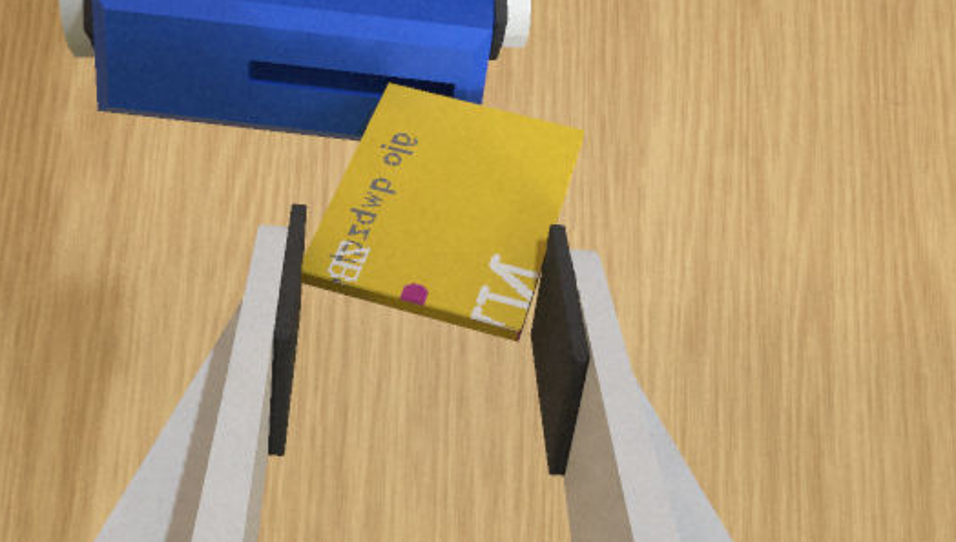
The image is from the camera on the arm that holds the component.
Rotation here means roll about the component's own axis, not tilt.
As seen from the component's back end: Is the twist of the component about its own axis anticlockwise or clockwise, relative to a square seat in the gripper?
Anticlockwise
